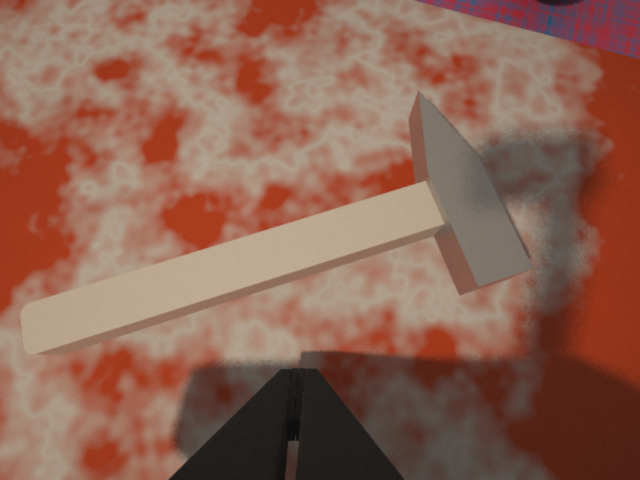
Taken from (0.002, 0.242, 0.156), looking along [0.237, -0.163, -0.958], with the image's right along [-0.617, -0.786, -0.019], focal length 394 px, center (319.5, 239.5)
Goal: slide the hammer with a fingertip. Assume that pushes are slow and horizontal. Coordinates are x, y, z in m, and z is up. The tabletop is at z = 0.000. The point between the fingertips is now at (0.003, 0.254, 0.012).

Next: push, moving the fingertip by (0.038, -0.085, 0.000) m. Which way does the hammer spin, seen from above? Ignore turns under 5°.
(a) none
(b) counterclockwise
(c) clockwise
c

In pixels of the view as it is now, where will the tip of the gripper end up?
(410, 162)

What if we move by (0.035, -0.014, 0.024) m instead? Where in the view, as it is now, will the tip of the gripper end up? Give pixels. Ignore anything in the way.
(262, 259)

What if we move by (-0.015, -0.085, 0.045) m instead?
(580, 220)

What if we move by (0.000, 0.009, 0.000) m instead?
(278, 394)

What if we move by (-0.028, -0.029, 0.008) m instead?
(421, 393)

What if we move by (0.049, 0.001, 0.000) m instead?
(219, 269)
